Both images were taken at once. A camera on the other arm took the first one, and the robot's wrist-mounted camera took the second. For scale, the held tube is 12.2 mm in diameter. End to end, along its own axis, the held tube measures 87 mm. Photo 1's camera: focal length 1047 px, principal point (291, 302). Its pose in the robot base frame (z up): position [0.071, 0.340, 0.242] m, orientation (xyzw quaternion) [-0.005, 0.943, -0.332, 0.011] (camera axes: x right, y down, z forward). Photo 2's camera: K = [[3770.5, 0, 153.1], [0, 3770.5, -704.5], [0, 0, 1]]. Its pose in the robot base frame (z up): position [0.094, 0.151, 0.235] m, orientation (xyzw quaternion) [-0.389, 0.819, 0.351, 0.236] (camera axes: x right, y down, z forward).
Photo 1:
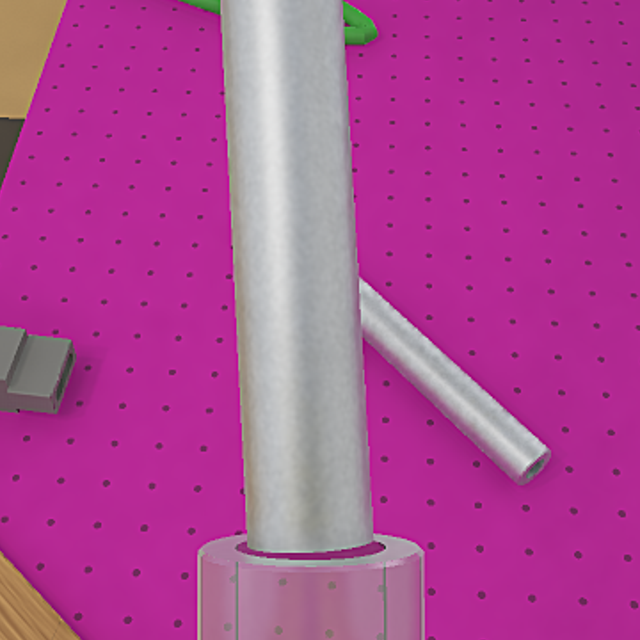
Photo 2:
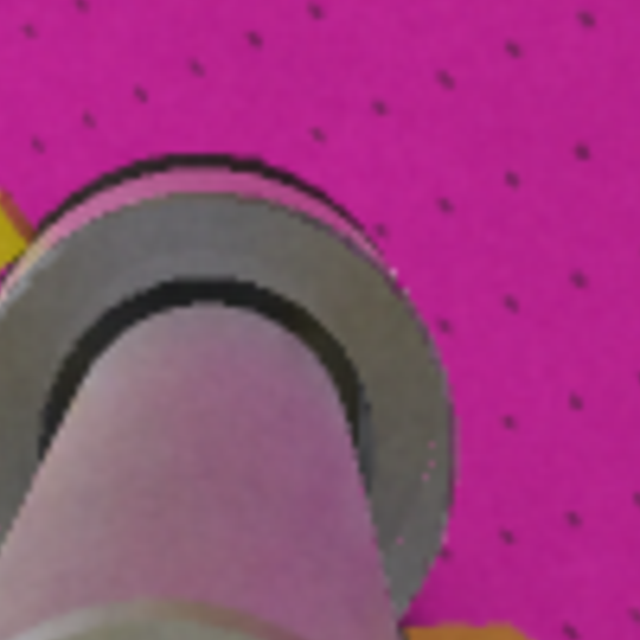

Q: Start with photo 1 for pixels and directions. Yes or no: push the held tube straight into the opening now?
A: No. Tilt the held tube's rear end 3° to the right, pivoting on its leading end. Then push it straight in.
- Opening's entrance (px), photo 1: (310, 546)
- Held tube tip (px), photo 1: (310, 541)
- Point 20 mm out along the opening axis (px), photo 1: (309, 338)
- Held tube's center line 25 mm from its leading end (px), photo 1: (296, 283)
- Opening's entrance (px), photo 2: (207, 449)
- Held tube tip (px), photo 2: (207, 451)
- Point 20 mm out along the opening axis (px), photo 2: (216, 529)
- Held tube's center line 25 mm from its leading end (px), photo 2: (199, 525)
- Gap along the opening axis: 0.5 mm
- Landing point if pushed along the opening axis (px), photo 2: (207, 449)
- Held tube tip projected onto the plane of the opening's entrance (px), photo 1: (310, 546)
